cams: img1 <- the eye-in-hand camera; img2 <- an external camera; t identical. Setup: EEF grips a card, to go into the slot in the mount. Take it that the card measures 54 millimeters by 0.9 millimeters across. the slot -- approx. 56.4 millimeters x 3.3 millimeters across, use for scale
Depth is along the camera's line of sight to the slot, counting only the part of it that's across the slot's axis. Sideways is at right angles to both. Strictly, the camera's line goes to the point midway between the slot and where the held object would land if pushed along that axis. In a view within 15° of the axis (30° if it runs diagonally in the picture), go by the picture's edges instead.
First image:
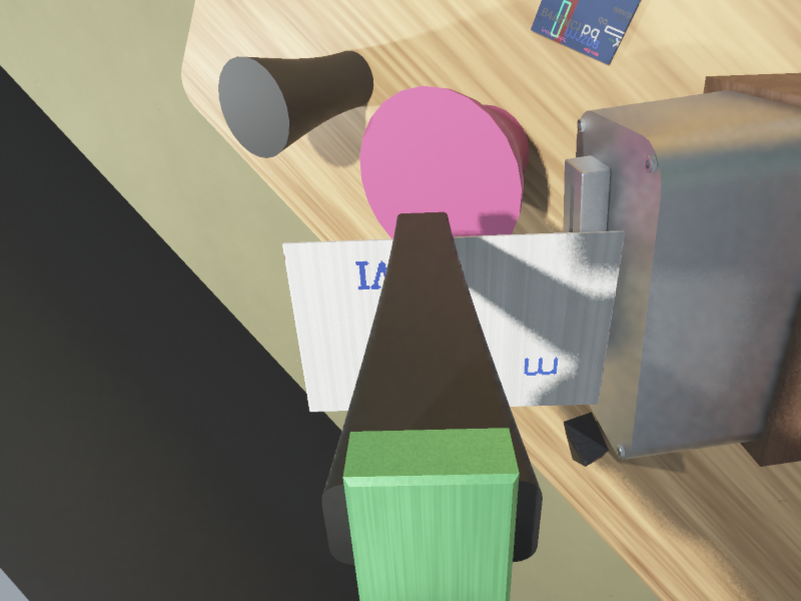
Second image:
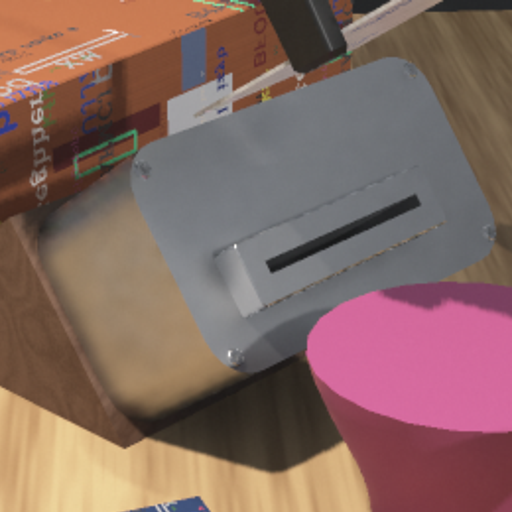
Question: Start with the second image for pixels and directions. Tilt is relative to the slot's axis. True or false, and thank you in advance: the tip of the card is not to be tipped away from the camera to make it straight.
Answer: True
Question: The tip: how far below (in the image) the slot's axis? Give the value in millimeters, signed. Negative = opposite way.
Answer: -39.4
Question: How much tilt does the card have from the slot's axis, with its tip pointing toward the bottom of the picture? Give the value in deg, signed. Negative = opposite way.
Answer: -4
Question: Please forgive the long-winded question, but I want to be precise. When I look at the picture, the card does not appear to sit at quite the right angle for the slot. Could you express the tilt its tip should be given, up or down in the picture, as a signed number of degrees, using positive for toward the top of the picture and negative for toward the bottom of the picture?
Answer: -4°
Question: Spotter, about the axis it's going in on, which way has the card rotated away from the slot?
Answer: Counterclockwise
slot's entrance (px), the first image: [570, 265]
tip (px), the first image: [610, 324]
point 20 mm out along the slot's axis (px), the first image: [511, 274]
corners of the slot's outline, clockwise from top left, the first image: [570, 184], [574, 187], [569, 336], [566, 332]
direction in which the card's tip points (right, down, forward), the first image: [1.00, -0.03, -0.03]
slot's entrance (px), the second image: [346, 232]
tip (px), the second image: [276, 81]
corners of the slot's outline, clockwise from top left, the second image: [265, 261], [416, 193], [421, 205], [271, 273]
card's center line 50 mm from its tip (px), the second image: [410, 5]
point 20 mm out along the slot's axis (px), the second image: [401, 201]
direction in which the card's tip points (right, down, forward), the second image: [-0.54, 0.13, 0.83]
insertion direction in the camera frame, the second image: [-0.56, 0.24, 0.79]
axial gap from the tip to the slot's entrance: 2.5 mm
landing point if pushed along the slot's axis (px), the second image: [269, 85]
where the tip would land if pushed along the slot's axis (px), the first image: [619, 323]
